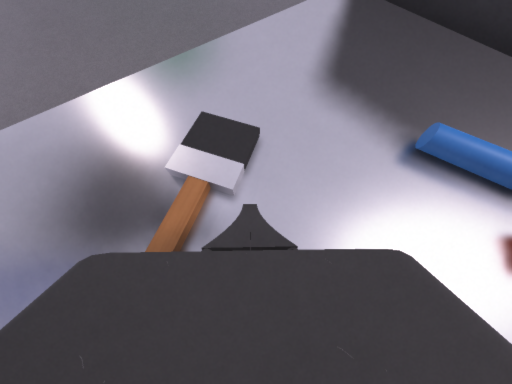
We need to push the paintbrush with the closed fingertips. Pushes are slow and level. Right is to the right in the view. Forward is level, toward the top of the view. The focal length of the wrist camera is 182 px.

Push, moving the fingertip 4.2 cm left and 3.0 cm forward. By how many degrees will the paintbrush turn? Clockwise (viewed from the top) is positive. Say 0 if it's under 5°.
0

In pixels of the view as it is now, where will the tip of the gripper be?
(201, 175)
